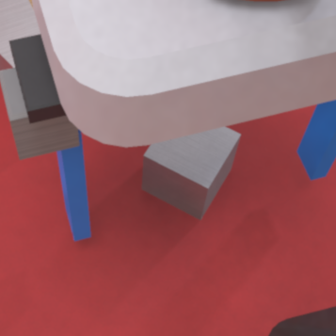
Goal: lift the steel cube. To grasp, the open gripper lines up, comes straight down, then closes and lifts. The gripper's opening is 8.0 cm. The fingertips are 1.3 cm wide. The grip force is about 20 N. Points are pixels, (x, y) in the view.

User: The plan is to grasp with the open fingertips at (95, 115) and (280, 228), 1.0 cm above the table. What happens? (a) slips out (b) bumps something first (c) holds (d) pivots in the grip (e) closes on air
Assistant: c
